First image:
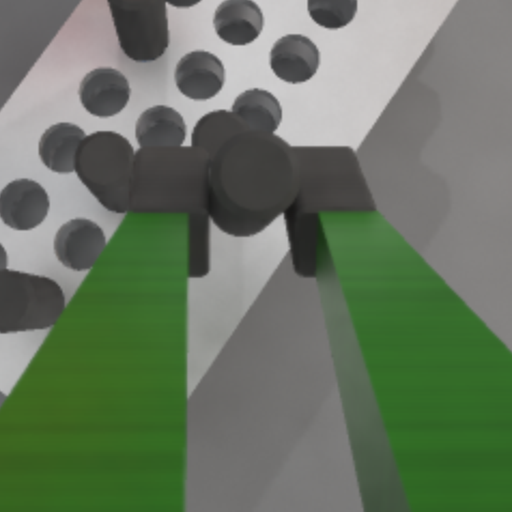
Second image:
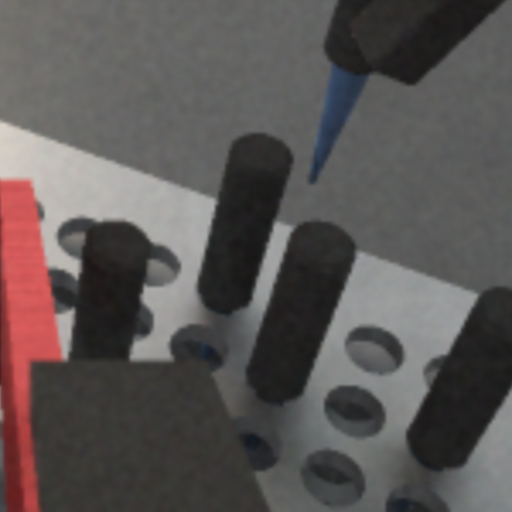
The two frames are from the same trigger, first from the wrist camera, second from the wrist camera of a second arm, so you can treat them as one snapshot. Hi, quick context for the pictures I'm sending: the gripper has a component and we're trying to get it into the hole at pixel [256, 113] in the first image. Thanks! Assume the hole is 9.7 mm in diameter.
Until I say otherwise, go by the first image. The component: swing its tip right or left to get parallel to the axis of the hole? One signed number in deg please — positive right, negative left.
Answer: 0
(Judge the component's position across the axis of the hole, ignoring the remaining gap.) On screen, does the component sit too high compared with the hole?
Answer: No
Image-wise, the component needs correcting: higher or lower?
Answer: Higher
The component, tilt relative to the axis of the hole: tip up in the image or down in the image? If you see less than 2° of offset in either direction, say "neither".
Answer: neither
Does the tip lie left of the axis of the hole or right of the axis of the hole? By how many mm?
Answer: left, 5 mm
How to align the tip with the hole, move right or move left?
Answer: right
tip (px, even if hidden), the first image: [234, 216]
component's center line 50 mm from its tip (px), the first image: [250, 185]
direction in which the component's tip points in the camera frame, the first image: [-0.01, 0.14, 0.99]
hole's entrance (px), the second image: [152, 264]
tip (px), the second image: [311, 181]
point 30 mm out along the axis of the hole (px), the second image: [175, 147]
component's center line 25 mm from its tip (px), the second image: [351, 66]
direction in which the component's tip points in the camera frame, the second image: [-0.03, 0.68, 0.73]
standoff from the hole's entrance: 24 mm
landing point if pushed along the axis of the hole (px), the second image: [281, 274]
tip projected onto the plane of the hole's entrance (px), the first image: [229, 228]
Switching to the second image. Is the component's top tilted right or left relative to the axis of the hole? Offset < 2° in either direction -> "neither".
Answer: neither
